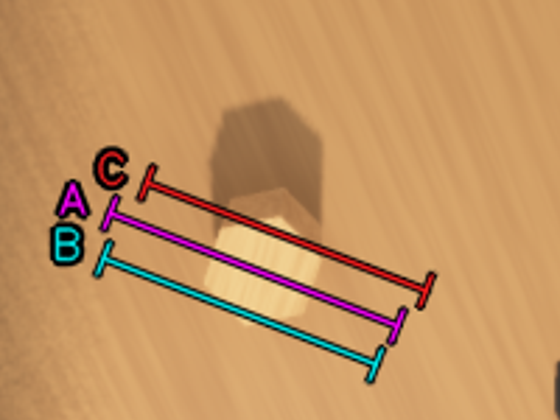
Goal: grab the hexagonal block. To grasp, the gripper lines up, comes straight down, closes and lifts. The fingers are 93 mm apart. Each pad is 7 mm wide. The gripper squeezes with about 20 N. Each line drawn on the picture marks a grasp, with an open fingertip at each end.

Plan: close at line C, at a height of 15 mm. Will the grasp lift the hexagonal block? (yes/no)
yes
